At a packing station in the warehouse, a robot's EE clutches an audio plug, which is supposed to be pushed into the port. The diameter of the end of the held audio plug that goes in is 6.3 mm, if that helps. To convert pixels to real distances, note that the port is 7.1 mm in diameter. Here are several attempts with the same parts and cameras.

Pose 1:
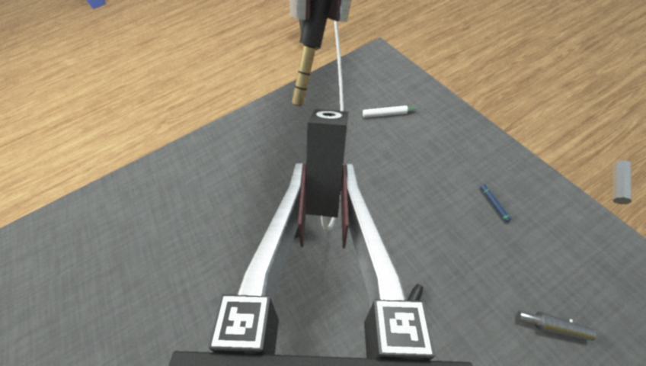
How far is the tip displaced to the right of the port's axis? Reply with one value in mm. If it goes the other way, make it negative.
-17
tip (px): [297, 105]
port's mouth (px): [329, 114]
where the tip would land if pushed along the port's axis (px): [297, 106]
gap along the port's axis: 1 mm

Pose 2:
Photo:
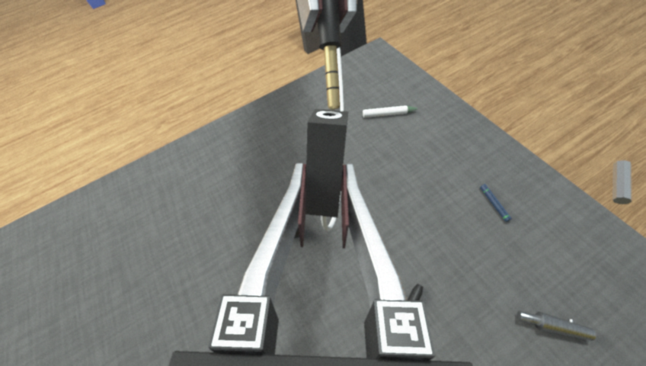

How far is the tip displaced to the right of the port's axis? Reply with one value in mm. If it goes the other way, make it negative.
2
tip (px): [334, 108]
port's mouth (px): [329, 114]
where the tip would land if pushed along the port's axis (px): [333, 114]
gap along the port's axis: 3 mm

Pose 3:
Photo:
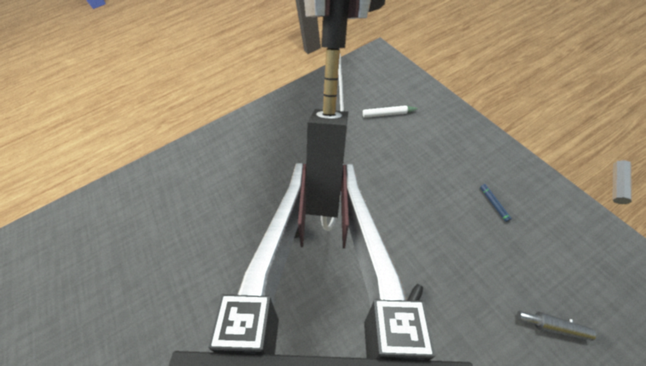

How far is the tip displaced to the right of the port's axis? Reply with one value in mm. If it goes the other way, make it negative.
0
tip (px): [329, 114]
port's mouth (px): [329, 114]
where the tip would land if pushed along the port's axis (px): [329, 114]
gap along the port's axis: 0 mm

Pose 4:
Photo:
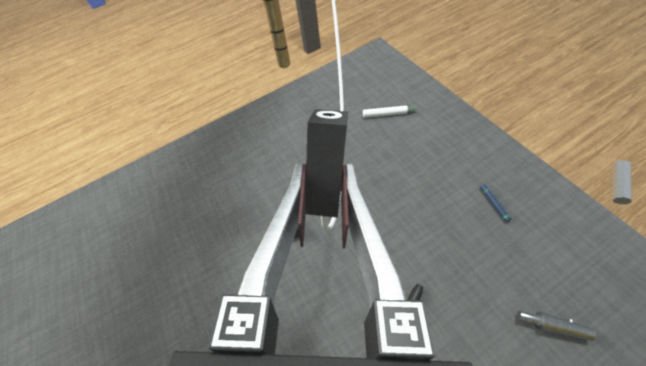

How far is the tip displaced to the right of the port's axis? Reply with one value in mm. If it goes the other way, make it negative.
-23
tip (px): [284, 66]
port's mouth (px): [329, 114]
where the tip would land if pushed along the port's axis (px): [285, 107]
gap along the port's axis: 20 mm

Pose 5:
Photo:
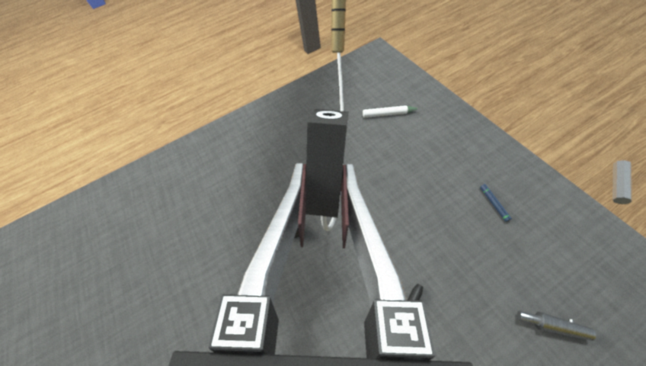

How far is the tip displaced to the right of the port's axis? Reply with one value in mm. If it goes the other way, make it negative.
2
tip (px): [337, 52]
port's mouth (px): [329, 114]
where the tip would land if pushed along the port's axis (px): [333, 111]
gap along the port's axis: 28 mm
